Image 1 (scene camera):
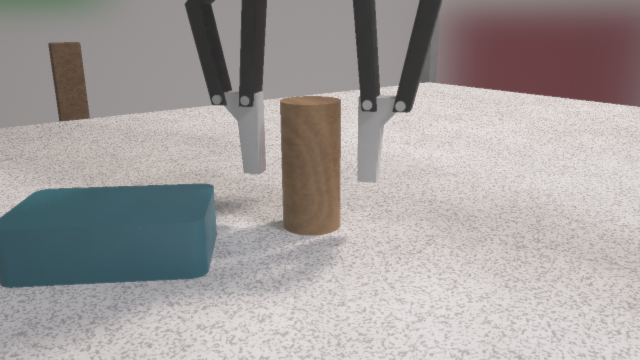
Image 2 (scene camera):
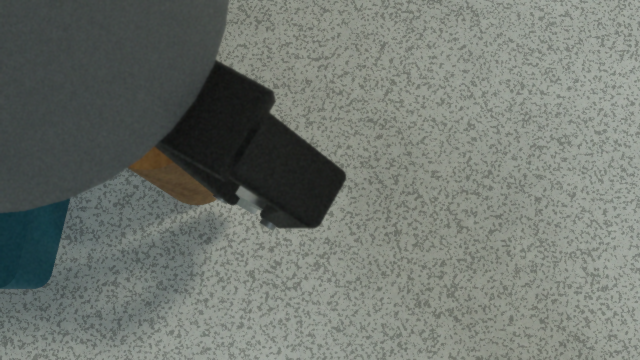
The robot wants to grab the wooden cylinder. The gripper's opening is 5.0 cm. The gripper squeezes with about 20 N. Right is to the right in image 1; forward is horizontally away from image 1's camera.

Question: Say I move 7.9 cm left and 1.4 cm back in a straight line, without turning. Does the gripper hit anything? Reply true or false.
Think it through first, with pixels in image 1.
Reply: Path of the gripper's tip: [309, 175] to [143, 184]
Height above the table: 2.7 cm to 2.7 cm
After 1.2 cm, a finger hits the wooden cylinder at [337, 102].
Answer: true
